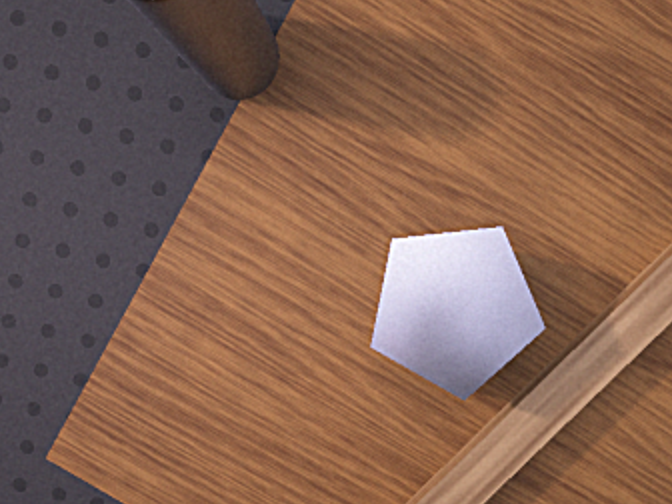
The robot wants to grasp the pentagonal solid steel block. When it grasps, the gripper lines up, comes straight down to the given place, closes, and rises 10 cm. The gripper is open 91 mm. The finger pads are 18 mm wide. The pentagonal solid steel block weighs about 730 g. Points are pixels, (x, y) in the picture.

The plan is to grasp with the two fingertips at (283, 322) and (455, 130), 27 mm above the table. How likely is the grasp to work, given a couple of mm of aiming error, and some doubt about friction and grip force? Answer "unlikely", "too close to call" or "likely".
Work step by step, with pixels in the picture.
Way in: clear.
Between the pads: nothing. They close 2 mm to the side of it.
Answer: unlikely
